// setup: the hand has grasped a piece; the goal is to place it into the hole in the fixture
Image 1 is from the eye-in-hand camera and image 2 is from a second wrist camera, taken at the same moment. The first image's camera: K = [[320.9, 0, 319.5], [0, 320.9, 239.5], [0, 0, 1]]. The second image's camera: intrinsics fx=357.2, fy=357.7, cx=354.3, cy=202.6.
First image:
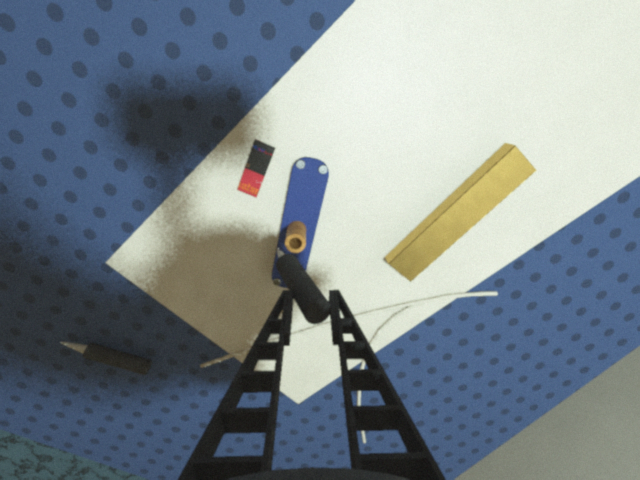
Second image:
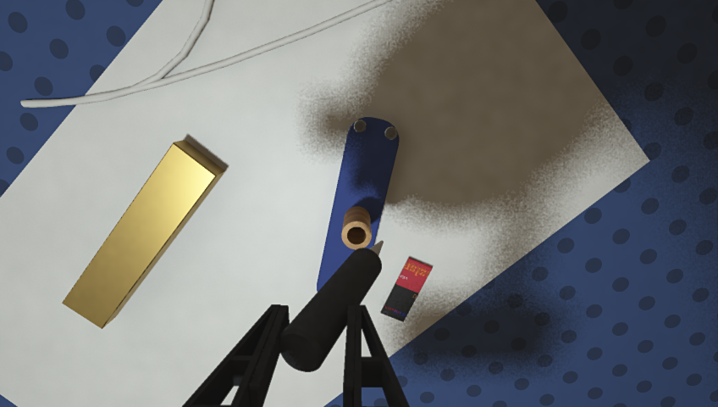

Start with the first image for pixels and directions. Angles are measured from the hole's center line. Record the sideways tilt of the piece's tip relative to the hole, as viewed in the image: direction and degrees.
Left, 19°
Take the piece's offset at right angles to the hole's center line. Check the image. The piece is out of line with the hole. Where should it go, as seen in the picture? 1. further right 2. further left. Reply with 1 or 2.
1
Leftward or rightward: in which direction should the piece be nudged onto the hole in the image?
Rightward
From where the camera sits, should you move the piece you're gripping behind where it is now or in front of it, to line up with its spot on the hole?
In front
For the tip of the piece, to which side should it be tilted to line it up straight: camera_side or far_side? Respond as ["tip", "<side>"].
["tip", "camera_side"]
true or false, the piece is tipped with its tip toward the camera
false
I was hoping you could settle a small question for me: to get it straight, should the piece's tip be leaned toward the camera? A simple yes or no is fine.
Yes
